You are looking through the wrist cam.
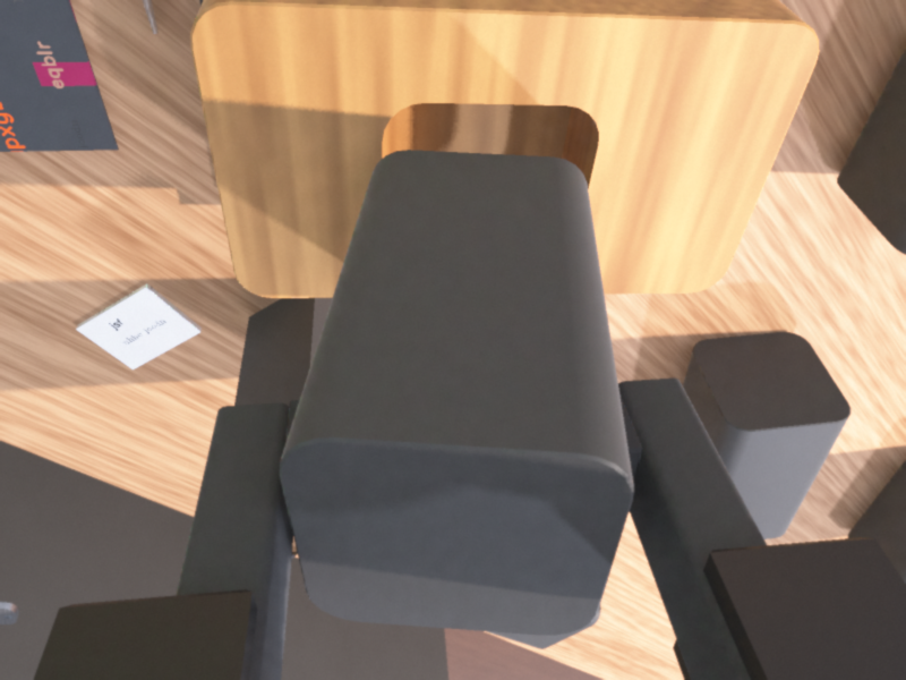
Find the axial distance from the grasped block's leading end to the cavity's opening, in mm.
10

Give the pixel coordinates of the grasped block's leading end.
x=475, y=246

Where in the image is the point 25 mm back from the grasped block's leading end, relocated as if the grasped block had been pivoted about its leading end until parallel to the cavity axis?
x=490, y=323

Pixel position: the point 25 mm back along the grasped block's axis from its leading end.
x=470, y=318

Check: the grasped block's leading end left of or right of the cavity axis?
Left

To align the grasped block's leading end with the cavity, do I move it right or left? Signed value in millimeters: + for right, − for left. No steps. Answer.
4

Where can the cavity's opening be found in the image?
x=485, y=201

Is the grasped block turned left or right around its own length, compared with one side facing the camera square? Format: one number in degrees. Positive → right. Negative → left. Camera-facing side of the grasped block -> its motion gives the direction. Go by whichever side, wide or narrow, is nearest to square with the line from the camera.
-1

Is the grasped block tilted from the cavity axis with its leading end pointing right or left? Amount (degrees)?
8° right

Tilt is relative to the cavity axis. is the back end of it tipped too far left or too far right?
left

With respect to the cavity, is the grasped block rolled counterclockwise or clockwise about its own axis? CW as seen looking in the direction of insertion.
Counterclockwise

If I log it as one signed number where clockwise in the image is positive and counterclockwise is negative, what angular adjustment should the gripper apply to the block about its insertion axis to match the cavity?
3°

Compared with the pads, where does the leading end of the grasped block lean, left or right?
Right

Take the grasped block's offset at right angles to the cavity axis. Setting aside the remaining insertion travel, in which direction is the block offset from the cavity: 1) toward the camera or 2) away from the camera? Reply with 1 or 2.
2

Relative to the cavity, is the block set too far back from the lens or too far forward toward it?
Too far back from the lens, 4 mm.

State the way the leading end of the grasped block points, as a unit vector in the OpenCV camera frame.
[0.07, -0.66, 0.75]

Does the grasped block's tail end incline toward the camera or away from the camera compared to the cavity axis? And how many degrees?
5° toward
